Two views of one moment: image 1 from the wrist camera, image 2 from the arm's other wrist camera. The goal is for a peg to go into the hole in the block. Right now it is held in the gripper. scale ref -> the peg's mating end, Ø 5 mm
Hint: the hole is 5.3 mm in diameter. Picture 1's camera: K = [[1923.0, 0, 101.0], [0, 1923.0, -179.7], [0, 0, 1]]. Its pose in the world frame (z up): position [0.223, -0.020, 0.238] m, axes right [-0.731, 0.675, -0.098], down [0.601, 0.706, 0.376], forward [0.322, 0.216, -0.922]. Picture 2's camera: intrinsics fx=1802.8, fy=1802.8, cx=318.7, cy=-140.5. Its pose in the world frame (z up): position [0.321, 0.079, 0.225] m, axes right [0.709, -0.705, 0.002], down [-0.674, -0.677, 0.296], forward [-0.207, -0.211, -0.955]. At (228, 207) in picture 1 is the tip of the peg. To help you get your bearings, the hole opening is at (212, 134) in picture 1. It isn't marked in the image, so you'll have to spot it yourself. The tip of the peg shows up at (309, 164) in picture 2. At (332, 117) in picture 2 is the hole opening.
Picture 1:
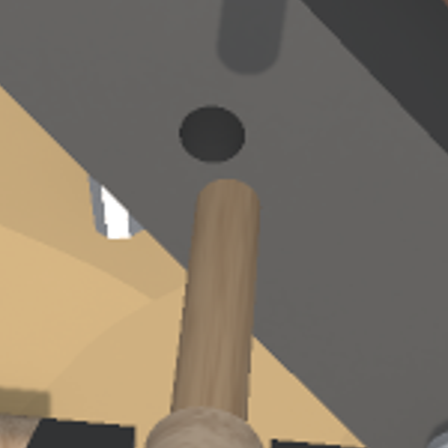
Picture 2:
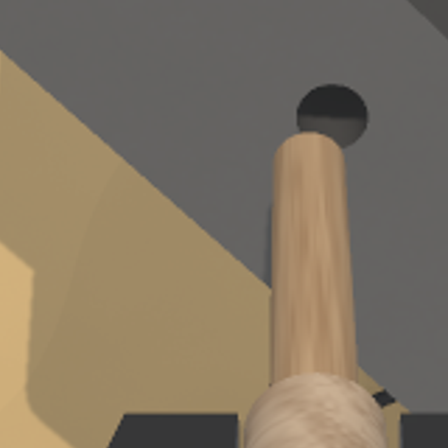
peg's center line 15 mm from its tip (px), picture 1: (217, 322)
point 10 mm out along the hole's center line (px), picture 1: (206, 203)
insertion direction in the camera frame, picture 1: [0.10, -0.38, 0.92]
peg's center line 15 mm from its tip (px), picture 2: (311, 285)
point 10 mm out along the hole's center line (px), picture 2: (333, 180)
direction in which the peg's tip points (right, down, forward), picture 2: [-0.02, -0.33, 0.94]
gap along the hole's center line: 9 mm
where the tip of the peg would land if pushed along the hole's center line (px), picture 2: (309, 108)
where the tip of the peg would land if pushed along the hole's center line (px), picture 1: (232, 144)
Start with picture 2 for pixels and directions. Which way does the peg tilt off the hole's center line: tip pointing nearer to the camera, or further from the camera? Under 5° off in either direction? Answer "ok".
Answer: ok
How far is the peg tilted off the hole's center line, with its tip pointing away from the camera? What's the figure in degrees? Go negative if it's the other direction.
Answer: -2
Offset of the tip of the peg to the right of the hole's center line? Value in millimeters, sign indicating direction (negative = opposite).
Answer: -2
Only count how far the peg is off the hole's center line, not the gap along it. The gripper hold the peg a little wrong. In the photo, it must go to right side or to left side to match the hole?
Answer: Right side
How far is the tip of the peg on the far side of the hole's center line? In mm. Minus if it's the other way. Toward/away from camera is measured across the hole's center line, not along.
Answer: -1
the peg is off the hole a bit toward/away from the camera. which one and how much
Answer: toward, 1 mm
